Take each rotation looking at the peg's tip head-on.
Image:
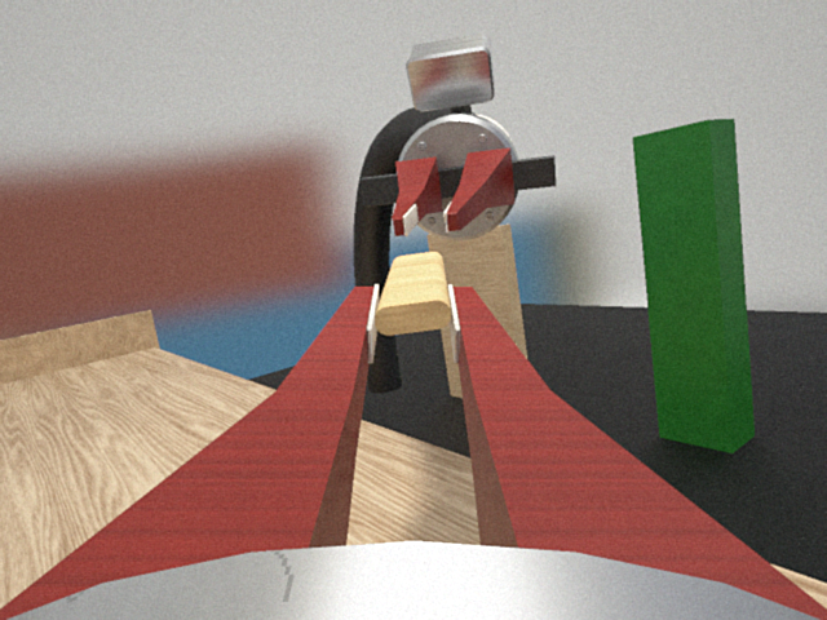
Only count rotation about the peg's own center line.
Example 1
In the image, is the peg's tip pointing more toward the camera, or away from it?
away
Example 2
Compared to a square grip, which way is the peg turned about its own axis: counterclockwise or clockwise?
clockwise
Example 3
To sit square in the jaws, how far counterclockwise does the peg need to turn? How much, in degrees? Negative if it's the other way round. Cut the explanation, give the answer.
+8
